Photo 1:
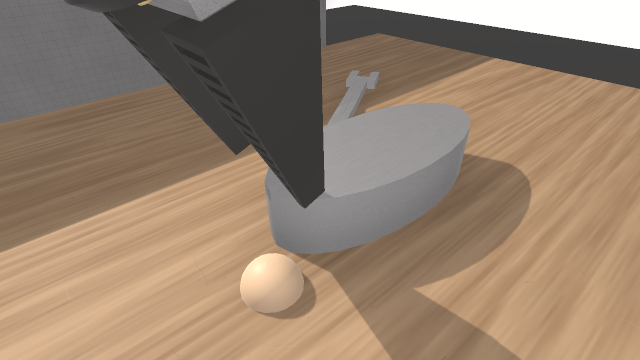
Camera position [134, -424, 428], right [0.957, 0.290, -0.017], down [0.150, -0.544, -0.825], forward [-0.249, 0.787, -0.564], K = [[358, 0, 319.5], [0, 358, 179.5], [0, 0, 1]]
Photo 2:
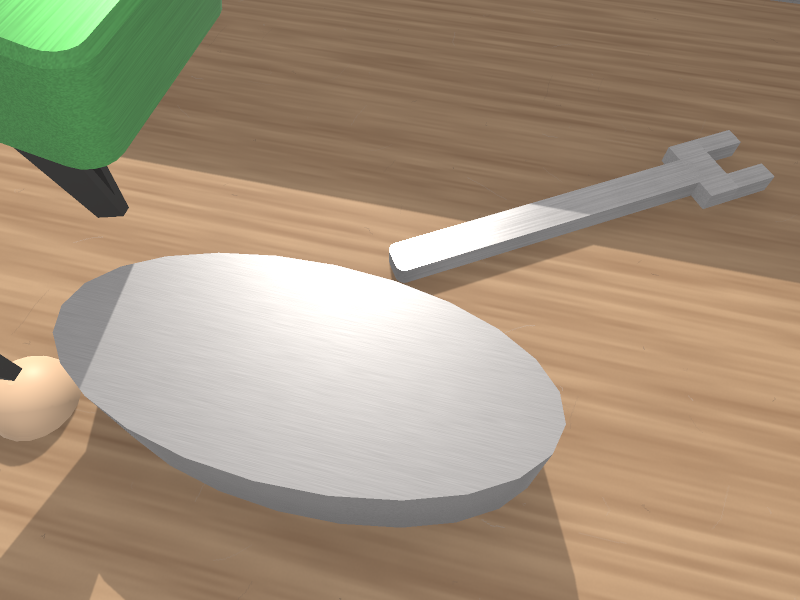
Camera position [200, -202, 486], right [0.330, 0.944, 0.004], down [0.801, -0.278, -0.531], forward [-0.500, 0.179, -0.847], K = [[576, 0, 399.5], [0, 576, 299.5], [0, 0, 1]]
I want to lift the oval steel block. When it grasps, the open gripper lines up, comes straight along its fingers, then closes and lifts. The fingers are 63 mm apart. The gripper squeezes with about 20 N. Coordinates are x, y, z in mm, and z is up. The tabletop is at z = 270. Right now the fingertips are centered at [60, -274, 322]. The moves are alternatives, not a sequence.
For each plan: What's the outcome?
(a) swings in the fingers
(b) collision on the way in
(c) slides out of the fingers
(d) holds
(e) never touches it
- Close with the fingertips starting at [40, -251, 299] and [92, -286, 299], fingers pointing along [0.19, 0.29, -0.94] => c
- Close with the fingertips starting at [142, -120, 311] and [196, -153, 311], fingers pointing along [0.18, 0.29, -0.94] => c
